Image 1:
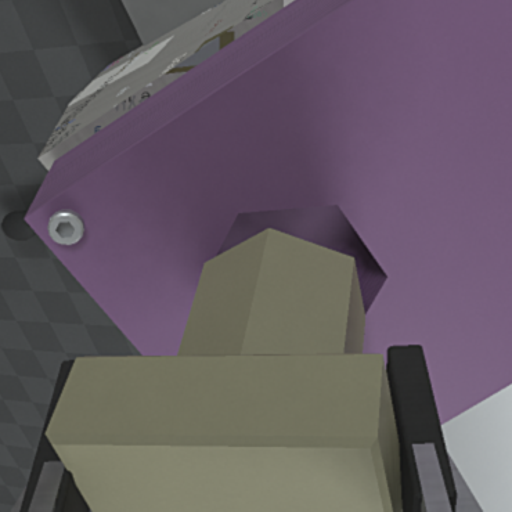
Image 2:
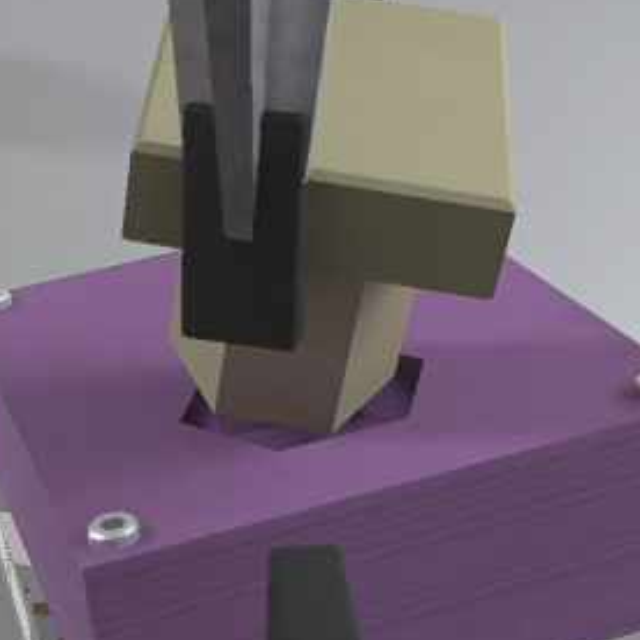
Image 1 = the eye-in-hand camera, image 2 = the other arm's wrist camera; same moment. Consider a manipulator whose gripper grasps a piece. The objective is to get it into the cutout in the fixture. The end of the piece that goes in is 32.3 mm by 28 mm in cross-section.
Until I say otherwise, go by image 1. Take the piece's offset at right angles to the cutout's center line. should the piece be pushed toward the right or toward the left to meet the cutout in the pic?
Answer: toward the right

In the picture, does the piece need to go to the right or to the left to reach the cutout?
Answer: It needs to go to the right.

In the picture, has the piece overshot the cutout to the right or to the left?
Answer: It has overshot to the left.

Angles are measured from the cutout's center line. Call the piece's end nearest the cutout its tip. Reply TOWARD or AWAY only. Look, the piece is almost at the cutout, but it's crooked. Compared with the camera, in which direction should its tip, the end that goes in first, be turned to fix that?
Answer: AWAY

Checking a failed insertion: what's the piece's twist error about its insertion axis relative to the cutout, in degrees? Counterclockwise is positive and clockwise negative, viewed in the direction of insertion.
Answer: -23°

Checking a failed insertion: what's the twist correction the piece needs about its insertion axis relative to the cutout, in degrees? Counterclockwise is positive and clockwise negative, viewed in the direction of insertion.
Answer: 23°

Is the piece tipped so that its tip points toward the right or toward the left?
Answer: Its tip points toward the right.

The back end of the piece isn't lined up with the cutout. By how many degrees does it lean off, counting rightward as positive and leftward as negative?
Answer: -15°

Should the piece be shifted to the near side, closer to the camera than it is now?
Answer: No

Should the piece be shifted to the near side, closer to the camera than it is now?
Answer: No

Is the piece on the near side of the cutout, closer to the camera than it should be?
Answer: Yes
